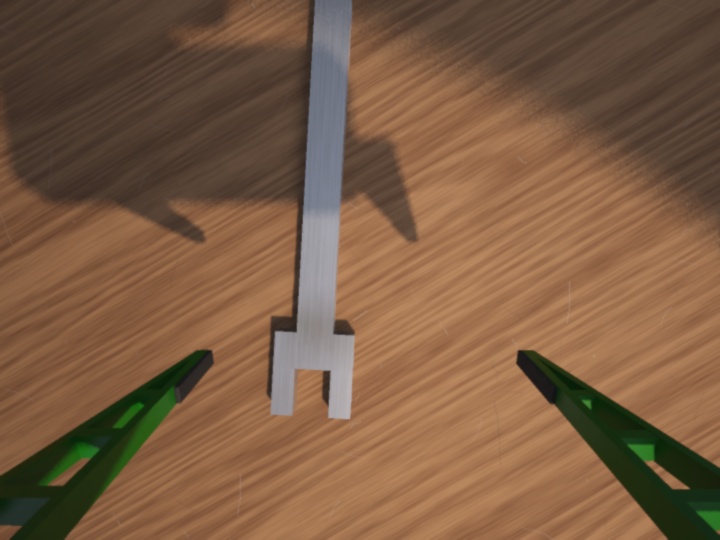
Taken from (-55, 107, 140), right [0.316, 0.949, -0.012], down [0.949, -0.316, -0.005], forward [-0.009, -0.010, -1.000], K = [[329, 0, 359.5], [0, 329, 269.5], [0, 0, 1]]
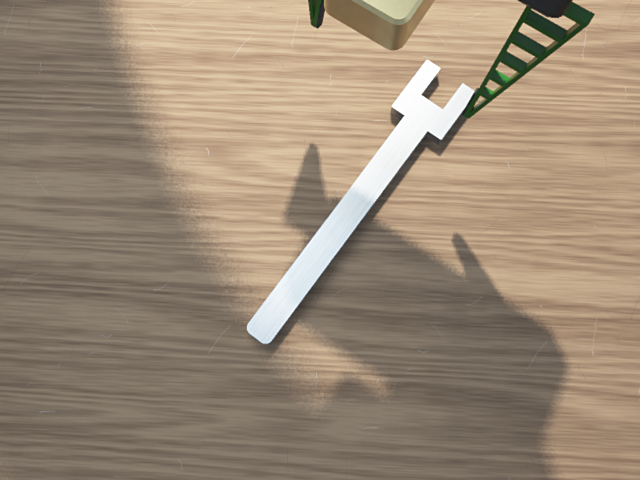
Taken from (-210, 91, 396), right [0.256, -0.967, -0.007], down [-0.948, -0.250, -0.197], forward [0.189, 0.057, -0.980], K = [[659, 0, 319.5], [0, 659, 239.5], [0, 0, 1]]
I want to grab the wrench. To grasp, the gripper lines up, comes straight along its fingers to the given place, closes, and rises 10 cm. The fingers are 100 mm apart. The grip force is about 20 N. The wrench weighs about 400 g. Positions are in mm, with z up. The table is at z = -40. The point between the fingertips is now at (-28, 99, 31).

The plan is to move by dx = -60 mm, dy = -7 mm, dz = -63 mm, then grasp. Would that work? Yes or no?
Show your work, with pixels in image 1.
Open fingertips: (220, 222) and (410, 221)
Their height above the table: 7 mm
Way in: clear.
The fingers overlap it by 4 mm from their tips.
Width at the pads: 18 mm
Once gripped, the pads press on it head-on.
Weight: about 400 g
Center of mass: (322, 221)
The pads can hold that.
Answer: Yes

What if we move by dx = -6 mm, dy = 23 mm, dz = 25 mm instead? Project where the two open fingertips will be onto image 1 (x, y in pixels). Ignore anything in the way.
(246, 331) and (640, 331)

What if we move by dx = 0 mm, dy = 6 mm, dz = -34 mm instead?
(262, 332) and (493, 332)

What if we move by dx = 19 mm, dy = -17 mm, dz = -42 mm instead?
(233, 384) and (451, 384)

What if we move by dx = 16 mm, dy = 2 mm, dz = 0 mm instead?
(234, 400) and (537, 400)

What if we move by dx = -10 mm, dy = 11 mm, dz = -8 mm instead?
(243, 313) and (526, 313)

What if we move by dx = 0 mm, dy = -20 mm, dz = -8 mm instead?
(169, 368) and (451, 369)

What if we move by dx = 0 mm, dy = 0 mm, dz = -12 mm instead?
(228, 348) and (501, 348)

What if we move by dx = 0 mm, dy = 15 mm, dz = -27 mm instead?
(276, 328) and (520, 328)
